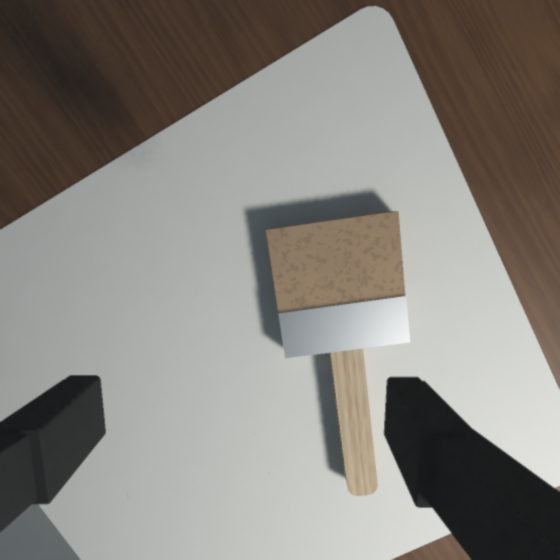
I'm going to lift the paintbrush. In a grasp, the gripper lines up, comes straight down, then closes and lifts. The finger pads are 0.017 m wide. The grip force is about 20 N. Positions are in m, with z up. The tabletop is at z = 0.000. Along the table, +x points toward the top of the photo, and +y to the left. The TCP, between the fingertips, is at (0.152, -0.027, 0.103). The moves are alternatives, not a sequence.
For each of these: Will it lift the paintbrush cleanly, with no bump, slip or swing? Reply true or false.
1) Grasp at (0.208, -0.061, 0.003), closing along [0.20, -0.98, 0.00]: true
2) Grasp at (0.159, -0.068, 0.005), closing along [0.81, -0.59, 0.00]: false
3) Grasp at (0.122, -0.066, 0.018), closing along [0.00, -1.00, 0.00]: false
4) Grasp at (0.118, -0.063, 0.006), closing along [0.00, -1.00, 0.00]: true
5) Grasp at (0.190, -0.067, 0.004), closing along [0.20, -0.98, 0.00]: true
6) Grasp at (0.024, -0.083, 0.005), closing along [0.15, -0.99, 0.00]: false
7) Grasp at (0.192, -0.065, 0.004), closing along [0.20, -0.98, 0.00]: true
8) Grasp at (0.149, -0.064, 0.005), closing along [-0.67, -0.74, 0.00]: false
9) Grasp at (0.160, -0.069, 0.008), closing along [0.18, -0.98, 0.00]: true
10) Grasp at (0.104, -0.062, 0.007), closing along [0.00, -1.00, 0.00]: true
